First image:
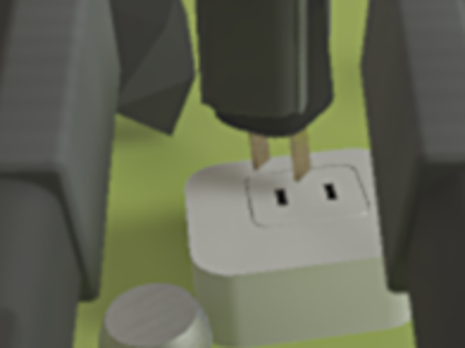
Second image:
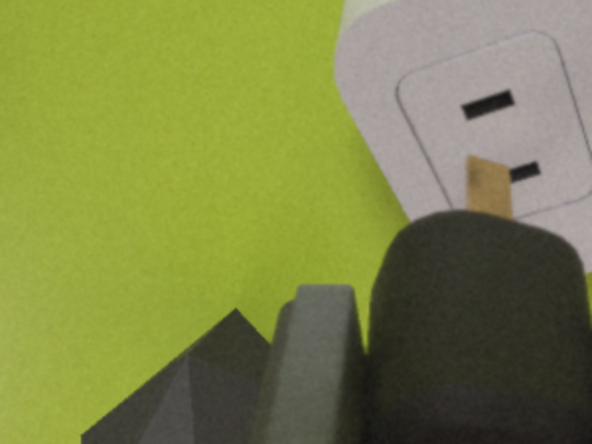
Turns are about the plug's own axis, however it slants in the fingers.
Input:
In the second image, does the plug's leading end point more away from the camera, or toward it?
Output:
away

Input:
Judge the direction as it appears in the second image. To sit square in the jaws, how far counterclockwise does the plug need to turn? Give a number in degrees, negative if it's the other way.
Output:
+21.3
